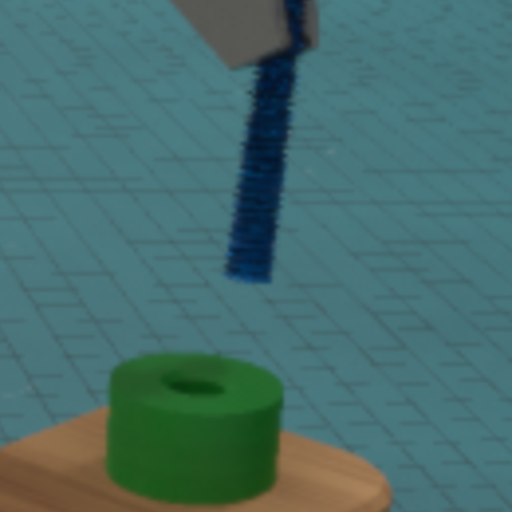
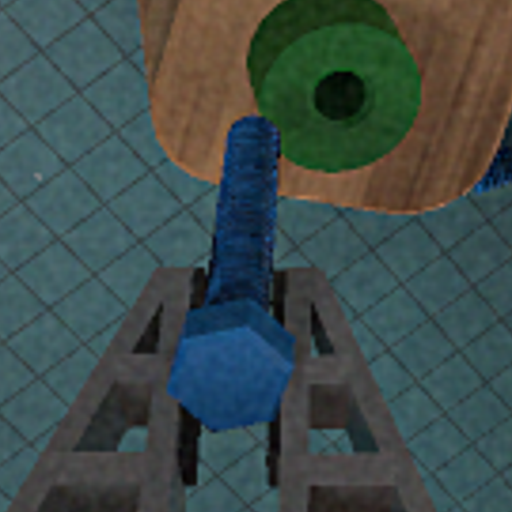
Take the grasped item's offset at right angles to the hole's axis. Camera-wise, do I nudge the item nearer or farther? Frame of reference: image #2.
farther

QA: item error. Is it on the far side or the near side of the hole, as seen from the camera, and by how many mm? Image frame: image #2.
Near side, 4.5 mm

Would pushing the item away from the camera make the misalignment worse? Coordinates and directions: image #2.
No

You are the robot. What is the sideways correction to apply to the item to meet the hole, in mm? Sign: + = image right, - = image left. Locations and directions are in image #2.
+10.7 mm

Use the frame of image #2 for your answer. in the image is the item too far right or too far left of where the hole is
too far left

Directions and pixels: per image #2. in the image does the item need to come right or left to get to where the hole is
right

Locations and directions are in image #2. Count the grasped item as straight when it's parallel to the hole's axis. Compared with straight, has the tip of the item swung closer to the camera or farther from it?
farther

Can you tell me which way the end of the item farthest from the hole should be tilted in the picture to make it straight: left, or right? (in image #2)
Right

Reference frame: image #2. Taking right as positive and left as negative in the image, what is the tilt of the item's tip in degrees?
10.1°
